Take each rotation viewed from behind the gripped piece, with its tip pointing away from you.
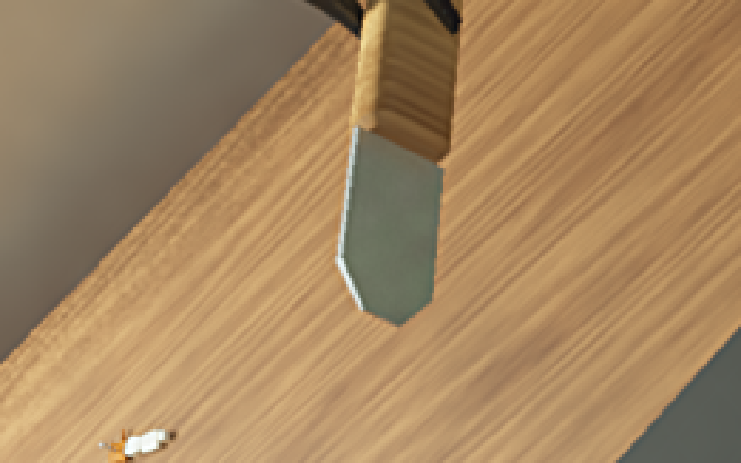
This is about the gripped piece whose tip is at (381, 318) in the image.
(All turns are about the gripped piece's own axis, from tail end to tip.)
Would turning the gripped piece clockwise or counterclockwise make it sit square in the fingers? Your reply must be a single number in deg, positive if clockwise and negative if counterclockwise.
-17
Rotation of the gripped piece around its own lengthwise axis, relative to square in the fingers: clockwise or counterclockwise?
Clockwise
